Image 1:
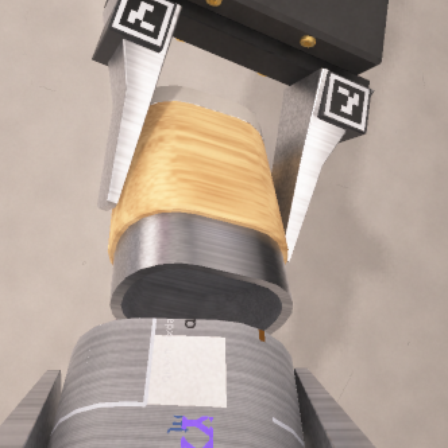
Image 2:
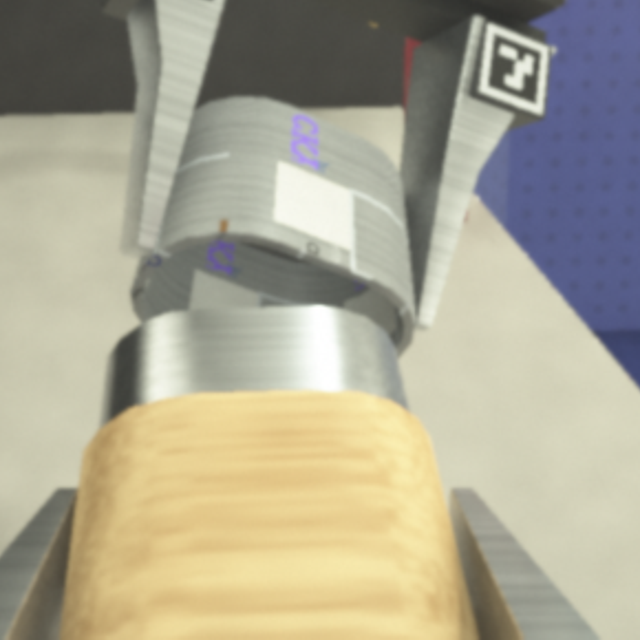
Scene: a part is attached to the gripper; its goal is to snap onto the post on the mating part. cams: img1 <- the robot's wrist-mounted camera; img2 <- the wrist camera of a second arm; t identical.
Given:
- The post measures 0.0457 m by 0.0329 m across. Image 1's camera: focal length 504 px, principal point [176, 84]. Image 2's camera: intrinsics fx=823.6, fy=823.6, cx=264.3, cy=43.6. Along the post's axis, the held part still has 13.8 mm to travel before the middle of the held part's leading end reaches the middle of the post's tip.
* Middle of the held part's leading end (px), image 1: [181, 370]
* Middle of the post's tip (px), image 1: [202, 308]
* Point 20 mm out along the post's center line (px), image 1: [207, 396]
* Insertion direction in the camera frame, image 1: [-0.02, -0.59, 0.81]
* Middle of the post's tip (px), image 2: [252, 377]
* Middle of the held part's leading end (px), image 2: [273, 319]
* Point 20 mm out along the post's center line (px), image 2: [246, 278]
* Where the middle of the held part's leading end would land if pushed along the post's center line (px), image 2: [279, 389]
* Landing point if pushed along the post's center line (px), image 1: [180, 312]

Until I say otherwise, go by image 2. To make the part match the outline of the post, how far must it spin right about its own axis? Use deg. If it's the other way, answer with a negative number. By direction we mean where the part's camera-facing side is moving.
-25

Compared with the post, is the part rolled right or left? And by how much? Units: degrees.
25° right

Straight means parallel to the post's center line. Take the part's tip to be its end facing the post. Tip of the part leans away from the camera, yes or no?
Yes

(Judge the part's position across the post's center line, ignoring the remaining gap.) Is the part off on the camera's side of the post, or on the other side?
the other side

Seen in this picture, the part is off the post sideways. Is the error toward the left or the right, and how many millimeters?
Toward the right, 4 mm

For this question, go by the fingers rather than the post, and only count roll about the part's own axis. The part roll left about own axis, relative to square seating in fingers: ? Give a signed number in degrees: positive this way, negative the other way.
-3

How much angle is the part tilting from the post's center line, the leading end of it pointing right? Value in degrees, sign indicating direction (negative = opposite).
-7

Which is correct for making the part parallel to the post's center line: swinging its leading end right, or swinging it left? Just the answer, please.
Right

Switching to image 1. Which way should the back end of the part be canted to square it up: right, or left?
It should be canted right.

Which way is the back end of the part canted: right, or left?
It's canted left.

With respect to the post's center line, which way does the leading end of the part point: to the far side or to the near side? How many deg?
7° to the far side

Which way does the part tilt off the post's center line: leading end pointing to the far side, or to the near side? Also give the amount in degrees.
7° to the far side
